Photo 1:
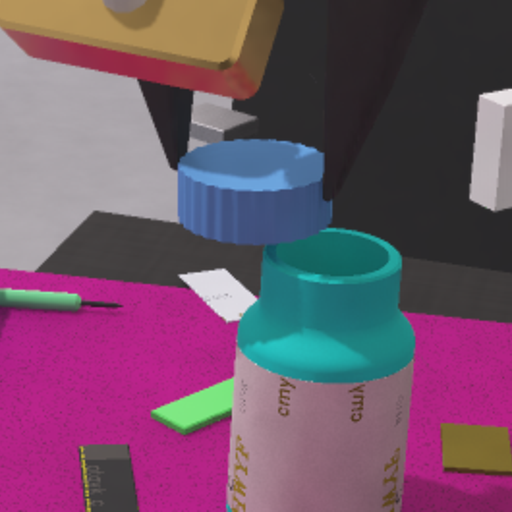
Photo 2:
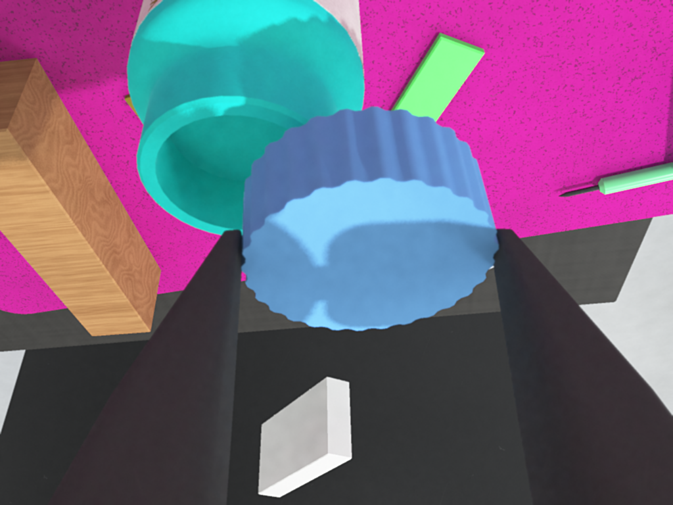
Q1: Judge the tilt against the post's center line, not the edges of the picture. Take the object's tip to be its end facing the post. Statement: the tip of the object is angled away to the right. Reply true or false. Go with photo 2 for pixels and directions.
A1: false
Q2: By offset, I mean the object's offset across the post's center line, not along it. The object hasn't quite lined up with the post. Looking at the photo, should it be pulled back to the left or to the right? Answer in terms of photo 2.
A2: It should be pulled back to the left.
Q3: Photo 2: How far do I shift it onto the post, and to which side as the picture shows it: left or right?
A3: 25.8 mm to the left
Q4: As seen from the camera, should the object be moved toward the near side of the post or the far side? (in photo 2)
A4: far
